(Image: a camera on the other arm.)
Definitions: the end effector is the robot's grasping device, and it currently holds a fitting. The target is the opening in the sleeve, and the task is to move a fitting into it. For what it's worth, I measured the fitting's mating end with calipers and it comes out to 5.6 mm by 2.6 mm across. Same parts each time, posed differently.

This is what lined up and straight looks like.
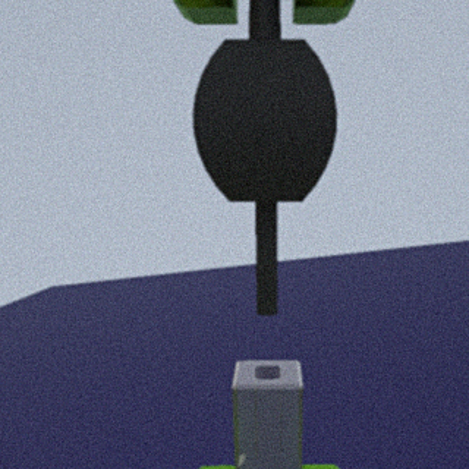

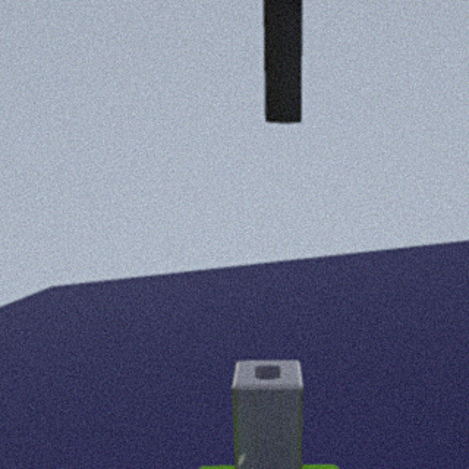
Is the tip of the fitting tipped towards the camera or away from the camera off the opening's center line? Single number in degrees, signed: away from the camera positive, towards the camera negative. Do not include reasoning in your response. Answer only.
0

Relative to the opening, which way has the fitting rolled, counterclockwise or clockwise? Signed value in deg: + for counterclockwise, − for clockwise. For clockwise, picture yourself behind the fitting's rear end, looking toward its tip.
-24

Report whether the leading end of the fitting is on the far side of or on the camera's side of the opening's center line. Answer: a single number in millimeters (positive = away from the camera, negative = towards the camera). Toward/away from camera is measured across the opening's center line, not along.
2.2

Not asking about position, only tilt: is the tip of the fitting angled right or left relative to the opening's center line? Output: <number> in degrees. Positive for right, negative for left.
0

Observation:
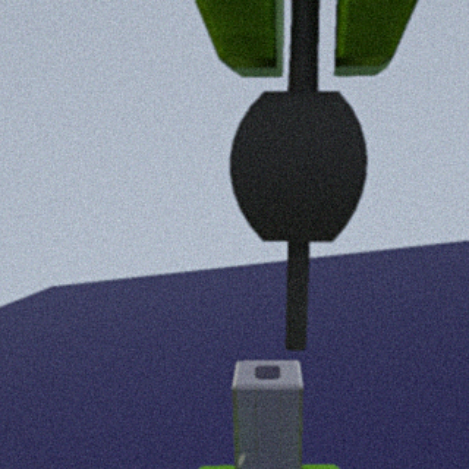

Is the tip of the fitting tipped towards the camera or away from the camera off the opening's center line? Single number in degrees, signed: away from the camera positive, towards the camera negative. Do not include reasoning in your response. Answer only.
-5

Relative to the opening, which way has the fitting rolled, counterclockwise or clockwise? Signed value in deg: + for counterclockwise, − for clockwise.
-4

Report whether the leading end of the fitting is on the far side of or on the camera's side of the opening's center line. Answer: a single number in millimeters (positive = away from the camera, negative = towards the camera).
-0.1

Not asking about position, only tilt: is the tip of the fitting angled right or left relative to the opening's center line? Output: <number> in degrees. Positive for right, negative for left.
-1

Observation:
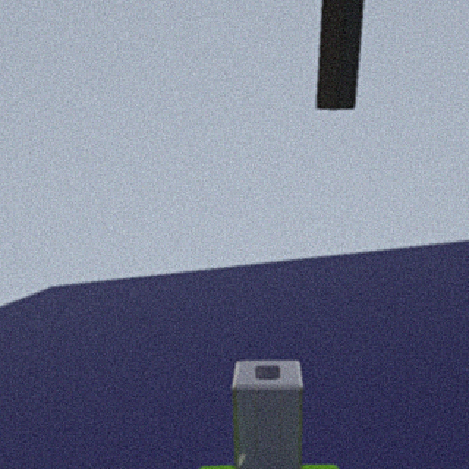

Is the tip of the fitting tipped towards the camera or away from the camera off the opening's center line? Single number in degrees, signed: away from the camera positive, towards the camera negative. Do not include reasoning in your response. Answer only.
0

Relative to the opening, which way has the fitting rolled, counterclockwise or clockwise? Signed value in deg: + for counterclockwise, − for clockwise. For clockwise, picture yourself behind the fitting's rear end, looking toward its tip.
25

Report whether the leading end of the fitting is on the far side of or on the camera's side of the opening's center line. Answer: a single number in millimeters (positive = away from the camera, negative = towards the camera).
3.0

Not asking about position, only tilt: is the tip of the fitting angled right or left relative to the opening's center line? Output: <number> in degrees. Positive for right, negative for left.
-2

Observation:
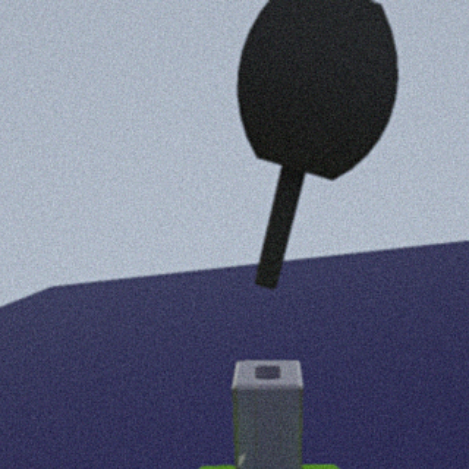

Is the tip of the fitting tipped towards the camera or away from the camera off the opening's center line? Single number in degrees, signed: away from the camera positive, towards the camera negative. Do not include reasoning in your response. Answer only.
6

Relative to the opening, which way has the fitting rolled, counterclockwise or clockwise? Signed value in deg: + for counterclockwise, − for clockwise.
0

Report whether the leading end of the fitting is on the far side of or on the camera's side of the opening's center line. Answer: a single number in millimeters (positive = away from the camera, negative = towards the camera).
-4.0

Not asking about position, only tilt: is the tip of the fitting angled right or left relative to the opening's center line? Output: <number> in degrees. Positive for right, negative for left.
-15
